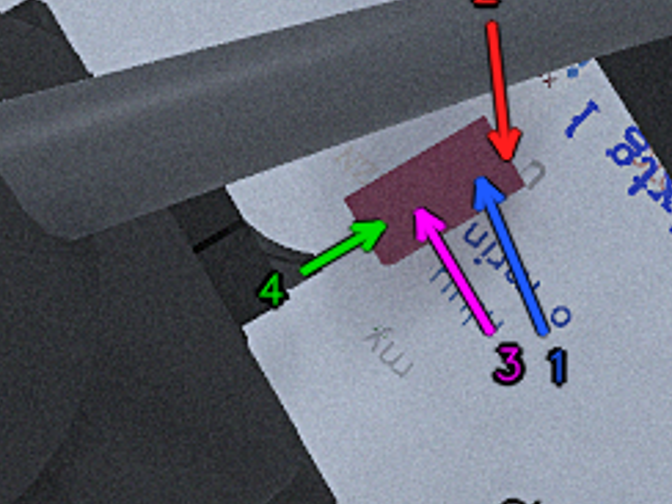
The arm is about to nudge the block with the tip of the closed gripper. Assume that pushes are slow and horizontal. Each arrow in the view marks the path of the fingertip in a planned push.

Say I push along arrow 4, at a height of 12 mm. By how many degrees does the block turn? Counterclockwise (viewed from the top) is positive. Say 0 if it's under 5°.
0
